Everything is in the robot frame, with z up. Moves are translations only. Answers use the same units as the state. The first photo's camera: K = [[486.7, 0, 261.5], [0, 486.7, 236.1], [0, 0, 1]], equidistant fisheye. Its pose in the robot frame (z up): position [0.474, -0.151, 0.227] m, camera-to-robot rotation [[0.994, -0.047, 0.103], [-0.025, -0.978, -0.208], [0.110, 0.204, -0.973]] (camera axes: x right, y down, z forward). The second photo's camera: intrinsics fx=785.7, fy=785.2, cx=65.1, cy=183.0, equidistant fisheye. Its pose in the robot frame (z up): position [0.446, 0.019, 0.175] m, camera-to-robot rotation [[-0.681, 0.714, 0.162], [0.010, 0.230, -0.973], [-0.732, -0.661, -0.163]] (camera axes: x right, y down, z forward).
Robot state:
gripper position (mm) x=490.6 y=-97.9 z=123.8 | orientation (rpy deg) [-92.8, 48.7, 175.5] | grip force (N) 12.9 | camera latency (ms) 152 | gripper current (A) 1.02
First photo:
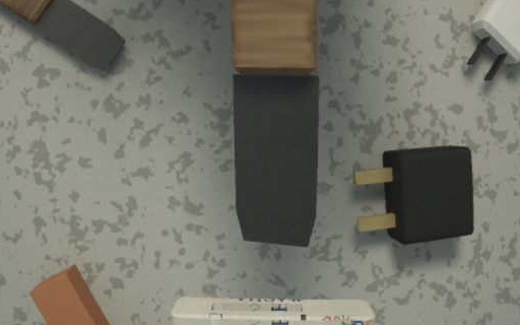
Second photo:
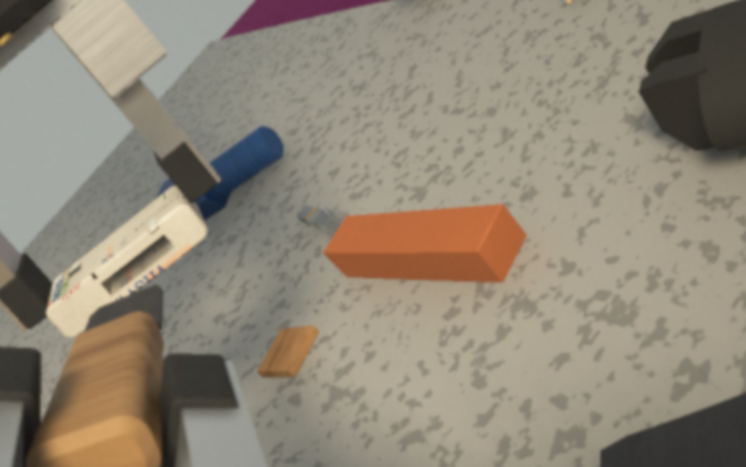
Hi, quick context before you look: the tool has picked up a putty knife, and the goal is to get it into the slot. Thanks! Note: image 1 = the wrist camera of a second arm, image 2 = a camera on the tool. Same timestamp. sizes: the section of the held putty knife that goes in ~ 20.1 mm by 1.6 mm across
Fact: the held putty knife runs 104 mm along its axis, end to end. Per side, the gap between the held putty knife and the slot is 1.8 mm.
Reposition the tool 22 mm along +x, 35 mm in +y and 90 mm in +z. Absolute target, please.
x=512.6 y=-62.9 z=213.8
